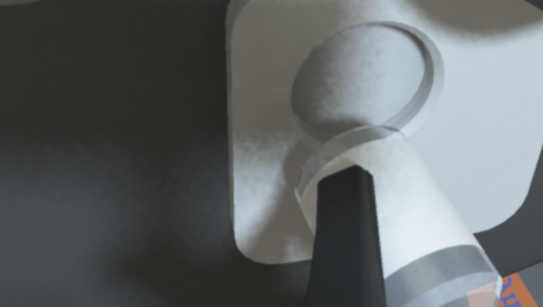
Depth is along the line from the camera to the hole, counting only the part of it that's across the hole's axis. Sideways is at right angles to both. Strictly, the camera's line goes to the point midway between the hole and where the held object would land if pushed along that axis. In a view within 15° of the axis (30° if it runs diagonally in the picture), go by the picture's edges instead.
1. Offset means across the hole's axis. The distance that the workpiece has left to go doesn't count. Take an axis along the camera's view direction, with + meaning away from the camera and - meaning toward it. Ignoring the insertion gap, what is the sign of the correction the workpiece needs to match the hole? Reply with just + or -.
-

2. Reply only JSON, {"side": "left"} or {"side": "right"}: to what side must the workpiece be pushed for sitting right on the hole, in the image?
{"side": "right"}

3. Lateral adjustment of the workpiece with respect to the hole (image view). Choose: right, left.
Right

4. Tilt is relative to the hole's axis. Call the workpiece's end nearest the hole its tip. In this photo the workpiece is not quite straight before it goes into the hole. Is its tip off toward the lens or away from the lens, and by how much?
Toward the lens, 13.2°

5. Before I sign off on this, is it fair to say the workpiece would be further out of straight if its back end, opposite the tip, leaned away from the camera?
Yes

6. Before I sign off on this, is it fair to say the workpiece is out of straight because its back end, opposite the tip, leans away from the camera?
Yes

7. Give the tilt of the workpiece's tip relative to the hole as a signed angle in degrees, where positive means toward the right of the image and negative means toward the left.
-4.2°
